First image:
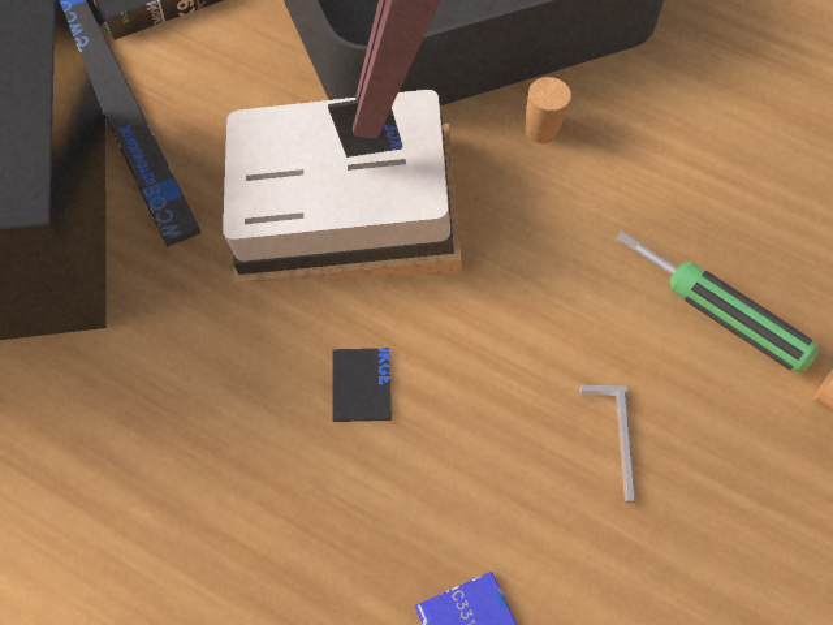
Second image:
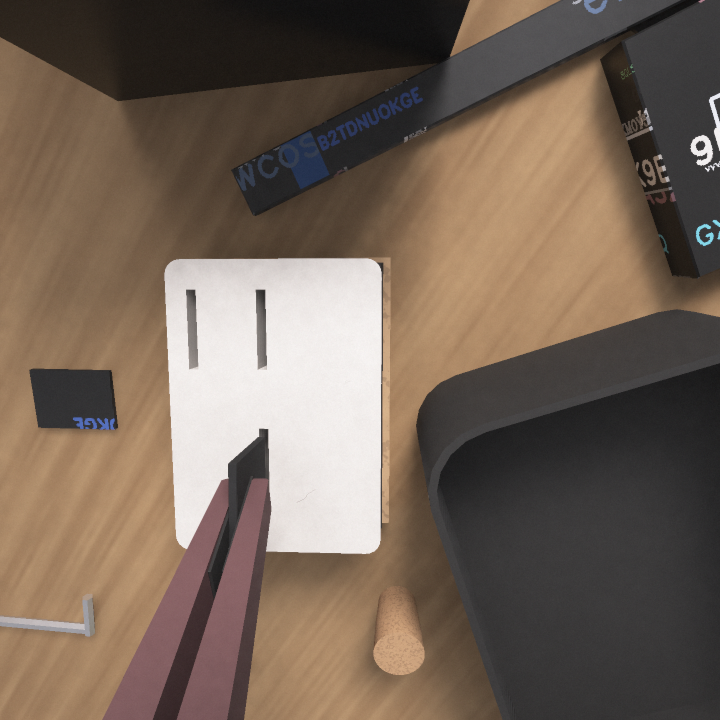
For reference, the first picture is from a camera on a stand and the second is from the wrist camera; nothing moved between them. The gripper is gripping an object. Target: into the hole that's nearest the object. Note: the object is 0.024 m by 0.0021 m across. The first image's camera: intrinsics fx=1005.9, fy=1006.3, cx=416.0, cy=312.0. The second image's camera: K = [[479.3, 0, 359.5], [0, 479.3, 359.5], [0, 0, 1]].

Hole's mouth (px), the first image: (376,164)
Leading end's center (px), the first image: (374,151)
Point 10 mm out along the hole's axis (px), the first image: (373,150)
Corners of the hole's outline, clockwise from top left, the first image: (347,164), (405,158), (406,164), (347,170)
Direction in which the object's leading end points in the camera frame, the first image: [0.17, 0.48, 0.86]
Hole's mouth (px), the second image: (264,466)
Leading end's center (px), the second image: (261,476)
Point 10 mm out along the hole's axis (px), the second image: (256,478)
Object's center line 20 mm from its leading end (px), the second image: (245,497)
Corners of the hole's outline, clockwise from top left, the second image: (258,428), (268,428), (269,504), (260,504)
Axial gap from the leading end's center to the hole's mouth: 7.6 mm
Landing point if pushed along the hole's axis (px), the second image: (267,467)
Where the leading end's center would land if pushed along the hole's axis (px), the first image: (377,162)
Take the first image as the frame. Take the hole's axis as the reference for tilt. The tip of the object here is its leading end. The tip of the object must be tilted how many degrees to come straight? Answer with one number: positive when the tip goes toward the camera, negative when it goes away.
-3°
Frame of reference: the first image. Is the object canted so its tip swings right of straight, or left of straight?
Right
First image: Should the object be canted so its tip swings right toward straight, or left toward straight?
Left
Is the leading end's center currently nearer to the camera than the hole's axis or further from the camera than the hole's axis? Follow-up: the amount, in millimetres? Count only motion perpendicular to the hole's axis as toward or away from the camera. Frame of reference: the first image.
1.1 mm further
